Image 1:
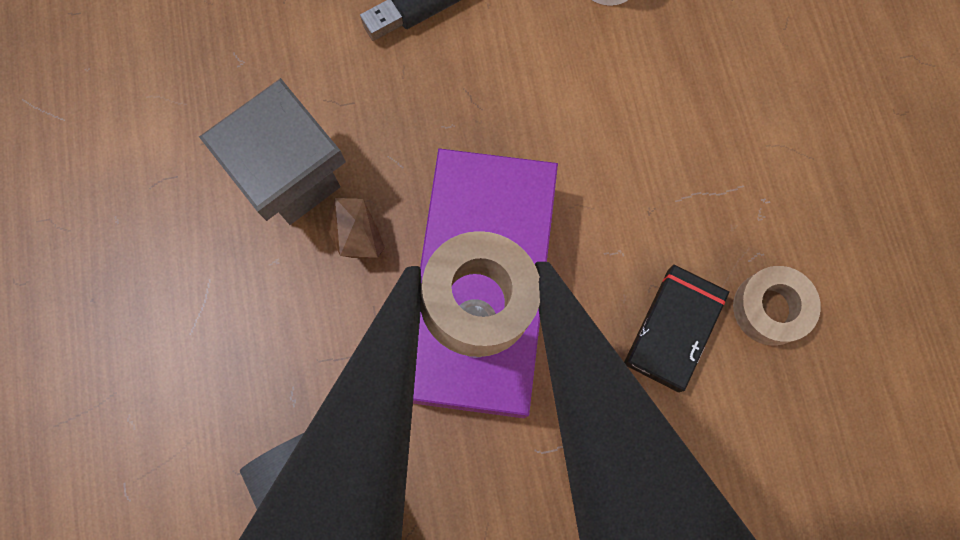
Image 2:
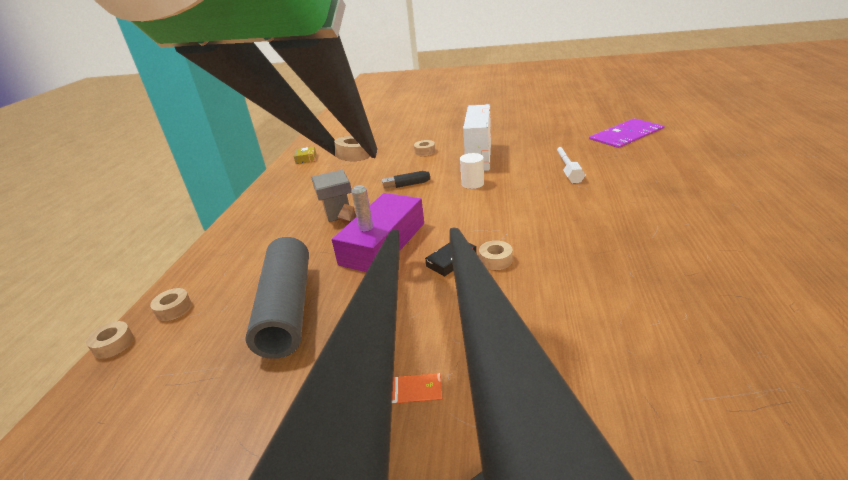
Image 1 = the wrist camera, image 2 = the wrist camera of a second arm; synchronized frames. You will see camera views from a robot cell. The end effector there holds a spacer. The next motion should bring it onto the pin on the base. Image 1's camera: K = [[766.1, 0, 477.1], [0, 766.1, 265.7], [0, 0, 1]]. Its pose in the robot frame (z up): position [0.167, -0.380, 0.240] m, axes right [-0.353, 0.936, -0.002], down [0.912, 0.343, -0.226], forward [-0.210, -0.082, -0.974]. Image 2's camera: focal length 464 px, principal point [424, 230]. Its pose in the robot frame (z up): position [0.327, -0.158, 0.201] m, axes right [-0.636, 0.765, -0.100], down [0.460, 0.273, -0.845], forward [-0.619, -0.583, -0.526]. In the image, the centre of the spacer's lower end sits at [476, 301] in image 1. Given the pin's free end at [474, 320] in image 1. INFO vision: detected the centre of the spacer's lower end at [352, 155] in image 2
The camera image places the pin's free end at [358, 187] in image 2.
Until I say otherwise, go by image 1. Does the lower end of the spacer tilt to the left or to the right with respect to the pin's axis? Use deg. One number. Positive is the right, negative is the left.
-7.2
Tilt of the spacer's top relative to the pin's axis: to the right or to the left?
Right
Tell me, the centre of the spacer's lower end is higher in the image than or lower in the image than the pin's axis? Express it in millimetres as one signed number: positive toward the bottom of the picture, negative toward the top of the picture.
-0.1
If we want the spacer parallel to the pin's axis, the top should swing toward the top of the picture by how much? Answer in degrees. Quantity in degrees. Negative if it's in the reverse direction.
-6.4
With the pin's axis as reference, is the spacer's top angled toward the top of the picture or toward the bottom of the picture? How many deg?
6.4° up
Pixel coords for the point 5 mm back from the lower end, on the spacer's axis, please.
[479, 294]
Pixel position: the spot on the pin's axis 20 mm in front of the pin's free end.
[474, 305]
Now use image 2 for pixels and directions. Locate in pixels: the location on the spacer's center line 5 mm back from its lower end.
[352, 148]
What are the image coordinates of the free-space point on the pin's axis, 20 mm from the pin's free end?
[353, 161]
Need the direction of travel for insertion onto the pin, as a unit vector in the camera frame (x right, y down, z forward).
[0.10, 0.84, 0.53]
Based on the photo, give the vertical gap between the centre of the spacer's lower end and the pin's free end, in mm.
24.0
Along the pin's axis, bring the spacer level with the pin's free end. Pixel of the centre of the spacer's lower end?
[359, 187]
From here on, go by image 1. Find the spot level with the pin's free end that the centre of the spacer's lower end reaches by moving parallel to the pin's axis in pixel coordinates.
[476, 319]
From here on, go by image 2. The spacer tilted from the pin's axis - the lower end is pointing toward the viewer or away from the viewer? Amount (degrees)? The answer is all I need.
1.8° toward
